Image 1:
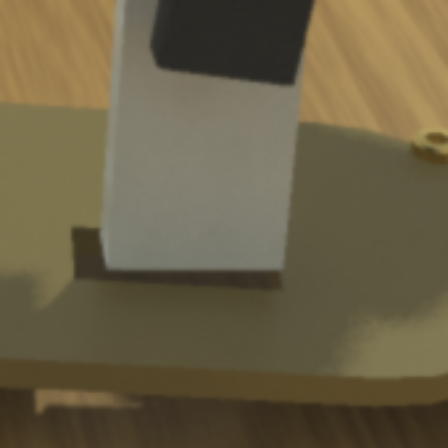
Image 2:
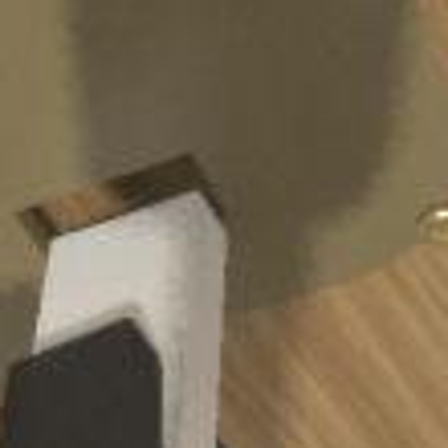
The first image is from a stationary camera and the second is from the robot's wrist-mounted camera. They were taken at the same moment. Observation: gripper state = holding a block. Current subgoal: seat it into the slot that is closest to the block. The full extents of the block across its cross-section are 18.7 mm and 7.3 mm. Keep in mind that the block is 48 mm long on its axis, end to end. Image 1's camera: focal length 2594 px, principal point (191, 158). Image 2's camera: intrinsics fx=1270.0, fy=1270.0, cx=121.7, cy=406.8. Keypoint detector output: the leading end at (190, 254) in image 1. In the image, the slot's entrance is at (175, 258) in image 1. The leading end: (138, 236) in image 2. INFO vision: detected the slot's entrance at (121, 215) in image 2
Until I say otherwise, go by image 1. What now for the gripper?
Swing the block's back end 2 deg right and 2 deg toward the camera, pivoting on its leading end. Turn it 3 deg clockwise, as seen from its back end. Move the block 1.5 mm left and 2.0 mm away from the camera. Then push it straight in.
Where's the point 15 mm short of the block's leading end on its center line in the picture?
(201, 126)
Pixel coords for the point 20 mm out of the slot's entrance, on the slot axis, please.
(196, 92)
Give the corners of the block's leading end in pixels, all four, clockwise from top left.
(100, 237), (272, 239), (282, 271), (106, 271)
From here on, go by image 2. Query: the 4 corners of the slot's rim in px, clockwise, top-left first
(12, 212), (191, 151), (229, 218), (58, 272)
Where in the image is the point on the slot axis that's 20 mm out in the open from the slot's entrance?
(113, 350)
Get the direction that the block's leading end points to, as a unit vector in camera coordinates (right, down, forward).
[0.09, -0.78, 0.62]
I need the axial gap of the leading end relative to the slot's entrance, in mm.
1.8
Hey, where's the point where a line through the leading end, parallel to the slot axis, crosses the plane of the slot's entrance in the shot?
(139, 224)
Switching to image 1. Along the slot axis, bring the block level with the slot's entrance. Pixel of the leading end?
(189, 269)
